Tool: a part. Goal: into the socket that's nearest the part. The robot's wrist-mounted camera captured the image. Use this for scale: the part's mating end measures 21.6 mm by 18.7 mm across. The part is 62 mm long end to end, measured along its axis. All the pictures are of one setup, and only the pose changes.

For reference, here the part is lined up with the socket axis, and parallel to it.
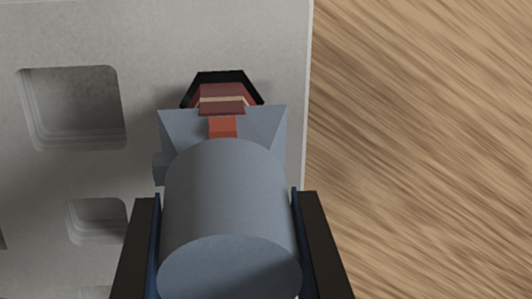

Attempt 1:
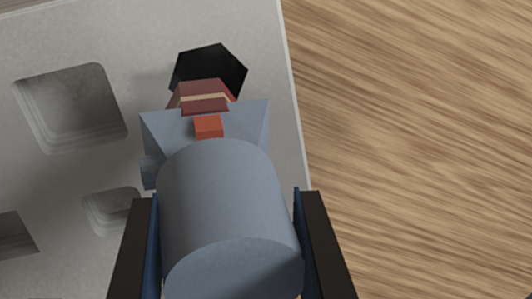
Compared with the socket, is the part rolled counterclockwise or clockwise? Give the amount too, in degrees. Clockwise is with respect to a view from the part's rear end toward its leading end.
Clockwise, 10 deg
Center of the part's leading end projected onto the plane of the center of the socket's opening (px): (198, 81)
